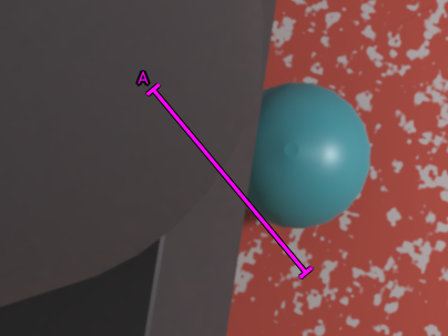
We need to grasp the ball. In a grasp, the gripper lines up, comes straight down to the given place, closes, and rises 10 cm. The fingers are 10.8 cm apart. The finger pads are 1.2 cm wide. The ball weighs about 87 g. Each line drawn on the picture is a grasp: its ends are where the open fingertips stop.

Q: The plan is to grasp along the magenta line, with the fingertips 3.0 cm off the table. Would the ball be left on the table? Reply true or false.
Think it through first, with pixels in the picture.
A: Open fingertips: (153, 89) and (305, 272)
Way in: clear.
The fingers overlap it by 2.3 cm from their tips.
They only catch its edge, so the first finger pushes it aside.
Answer: true
